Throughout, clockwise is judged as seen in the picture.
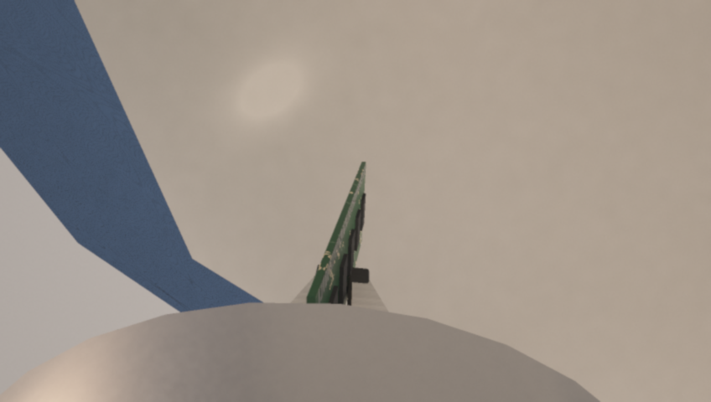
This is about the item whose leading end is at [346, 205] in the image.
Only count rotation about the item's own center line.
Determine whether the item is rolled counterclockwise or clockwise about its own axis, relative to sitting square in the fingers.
clockwise

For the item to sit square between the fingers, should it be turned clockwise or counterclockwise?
counterclockwise
